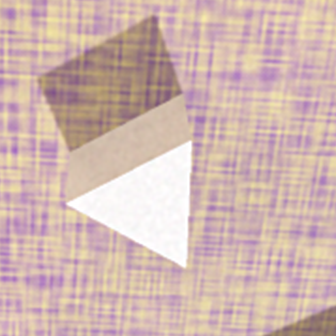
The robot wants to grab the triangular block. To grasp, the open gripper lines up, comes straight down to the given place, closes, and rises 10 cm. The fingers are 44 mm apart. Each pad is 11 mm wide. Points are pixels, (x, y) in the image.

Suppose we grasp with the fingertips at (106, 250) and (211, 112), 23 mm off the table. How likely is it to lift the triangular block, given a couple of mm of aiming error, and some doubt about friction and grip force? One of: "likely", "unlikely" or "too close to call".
likely
